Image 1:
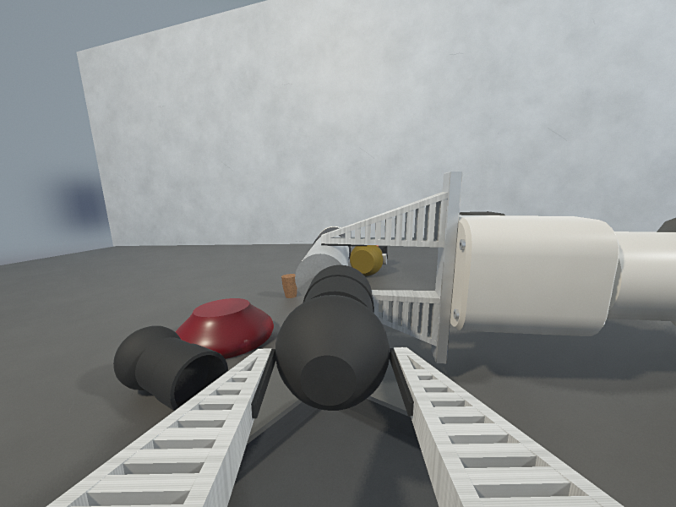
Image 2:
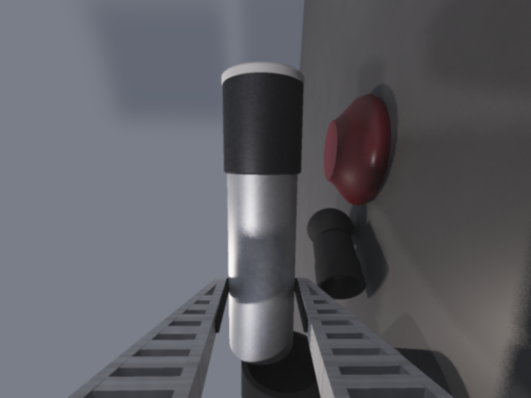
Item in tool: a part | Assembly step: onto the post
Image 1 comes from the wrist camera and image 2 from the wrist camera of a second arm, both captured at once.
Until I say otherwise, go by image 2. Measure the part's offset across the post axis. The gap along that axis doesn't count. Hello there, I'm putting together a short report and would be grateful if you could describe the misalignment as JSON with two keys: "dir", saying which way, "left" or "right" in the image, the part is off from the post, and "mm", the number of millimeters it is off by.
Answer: {"dir": "right", "mm": 8.5}

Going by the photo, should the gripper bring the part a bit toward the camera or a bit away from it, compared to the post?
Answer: A bit away from the camera, 8.8 mm.

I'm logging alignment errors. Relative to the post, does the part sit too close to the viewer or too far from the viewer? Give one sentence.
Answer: It sits too close to the viewer.
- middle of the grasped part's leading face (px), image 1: (340, 295)
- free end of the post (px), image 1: (320, 279)
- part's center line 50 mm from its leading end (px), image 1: (332, 348)
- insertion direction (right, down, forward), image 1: [0.05, -0.21, 0.98]
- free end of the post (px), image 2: (261, 339)
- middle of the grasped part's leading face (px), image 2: (284, 357)
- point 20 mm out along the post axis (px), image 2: (261, 383)
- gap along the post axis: 0.2 mm
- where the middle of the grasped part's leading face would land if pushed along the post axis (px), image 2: (284, 357)
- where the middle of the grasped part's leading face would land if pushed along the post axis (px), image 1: (340, 295)
